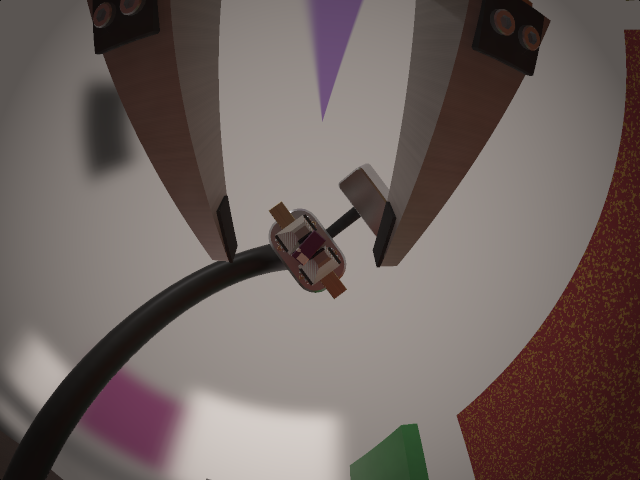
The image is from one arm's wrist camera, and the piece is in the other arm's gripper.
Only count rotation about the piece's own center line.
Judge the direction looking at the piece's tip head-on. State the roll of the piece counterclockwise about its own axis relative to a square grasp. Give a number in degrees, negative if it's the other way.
12

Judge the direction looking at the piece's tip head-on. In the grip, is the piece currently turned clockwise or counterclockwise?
Counterclockwise
